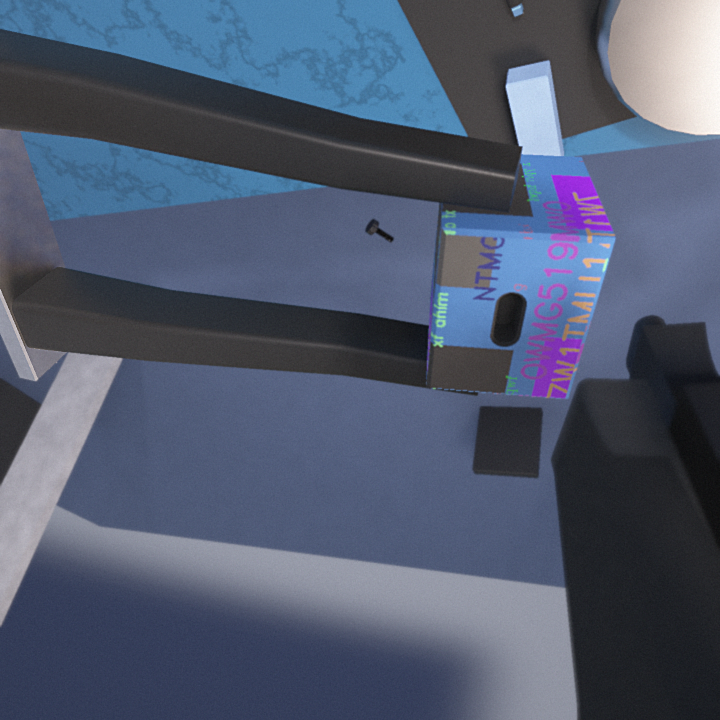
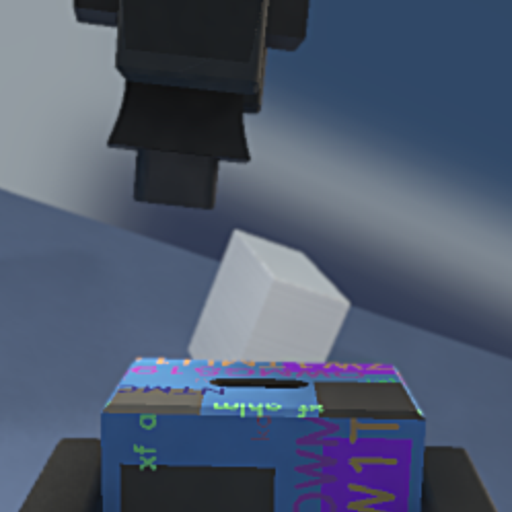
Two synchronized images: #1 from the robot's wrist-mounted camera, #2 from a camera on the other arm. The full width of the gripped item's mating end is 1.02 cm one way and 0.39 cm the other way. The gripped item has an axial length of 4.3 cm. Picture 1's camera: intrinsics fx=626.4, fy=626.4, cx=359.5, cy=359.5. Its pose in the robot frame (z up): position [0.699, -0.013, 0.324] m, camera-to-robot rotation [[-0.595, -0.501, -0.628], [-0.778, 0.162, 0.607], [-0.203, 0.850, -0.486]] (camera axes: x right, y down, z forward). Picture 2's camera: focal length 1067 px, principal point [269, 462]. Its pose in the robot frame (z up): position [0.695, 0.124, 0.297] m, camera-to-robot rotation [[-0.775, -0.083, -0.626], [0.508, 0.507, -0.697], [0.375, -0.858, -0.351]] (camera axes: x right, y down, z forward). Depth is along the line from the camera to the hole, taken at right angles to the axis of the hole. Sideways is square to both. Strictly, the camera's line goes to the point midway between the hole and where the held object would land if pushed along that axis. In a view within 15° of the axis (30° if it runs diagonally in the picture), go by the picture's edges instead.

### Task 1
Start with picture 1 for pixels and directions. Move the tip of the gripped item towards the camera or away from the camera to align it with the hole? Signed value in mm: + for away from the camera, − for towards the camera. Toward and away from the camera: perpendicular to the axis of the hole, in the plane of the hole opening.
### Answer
4.6

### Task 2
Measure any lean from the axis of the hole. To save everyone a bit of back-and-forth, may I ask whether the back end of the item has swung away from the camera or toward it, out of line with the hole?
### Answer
Away

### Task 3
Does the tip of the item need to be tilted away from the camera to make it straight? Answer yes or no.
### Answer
yes
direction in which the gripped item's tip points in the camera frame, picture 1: [0.03, -0.69, 0.72]
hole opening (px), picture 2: [259, 383]
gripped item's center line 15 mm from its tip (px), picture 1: [681, 427]
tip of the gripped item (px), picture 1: [643, 342]
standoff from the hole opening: 19.1 mm
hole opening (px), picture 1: [508, 320]

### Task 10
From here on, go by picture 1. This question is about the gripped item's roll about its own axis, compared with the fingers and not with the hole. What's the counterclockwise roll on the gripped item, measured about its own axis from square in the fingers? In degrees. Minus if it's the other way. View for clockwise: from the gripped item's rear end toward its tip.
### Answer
7
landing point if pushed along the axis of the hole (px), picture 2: [174, 356]

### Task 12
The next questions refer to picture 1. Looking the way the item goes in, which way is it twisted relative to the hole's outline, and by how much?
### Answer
Counterclockwise, 7°

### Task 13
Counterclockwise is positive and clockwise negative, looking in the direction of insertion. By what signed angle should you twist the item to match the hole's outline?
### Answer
-7°
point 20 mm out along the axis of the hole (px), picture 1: [517, 398]

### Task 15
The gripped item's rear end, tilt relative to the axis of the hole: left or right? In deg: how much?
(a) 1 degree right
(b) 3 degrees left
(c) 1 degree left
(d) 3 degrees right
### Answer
d

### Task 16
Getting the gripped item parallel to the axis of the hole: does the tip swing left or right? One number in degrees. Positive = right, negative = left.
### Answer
3
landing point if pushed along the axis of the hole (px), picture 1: [615, 270]
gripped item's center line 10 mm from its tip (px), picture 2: [181, 122]

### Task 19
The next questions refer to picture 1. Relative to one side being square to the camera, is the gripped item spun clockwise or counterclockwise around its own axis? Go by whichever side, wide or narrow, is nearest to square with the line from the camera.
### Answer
clockwise
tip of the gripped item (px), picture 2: [173, 205]
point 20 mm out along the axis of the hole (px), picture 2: [262, 206]

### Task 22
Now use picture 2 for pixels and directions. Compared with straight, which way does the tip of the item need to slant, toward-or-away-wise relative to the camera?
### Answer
Away from the camera
